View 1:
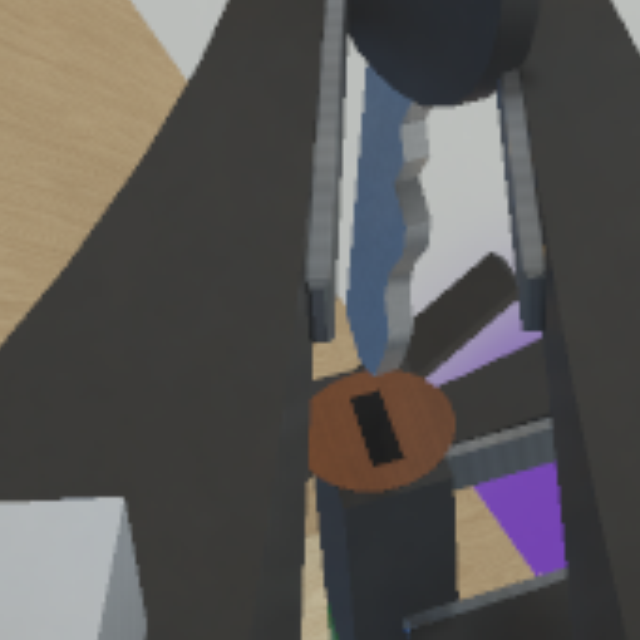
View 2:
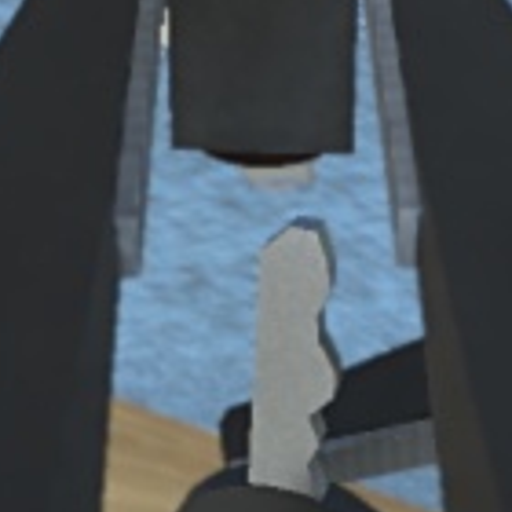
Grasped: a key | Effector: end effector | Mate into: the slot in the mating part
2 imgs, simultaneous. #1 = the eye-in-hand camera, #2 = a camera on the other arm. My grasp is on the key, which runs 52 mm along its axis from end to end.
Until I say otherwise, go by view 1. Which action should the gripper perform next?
Swing the key's rear end 7.6° left and 3.8° towards the camera, pivoting on its tip. Twist it 15.4° clockwise, as seen from its rear end. Move the key 1 mm left and 4 mm away from the camera. Then slide it straight in.
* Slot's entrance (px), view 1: [376, 427]
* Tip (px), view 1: [378, 364]
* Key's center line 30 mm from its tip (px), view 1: [409, 40]
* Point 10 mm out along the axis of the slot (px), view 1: [370, 340]
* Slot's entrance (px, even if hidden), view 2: [266, 120]
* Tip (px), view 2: [307, 223]
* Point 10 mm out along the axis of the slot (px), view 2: [267, 217]
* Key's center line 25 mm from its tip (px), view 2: [294, 466]
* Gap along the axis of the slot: 11 mm
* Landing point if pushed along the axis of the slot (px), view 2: [308, 120]
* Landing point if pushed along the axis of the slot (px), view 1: [385, 458]
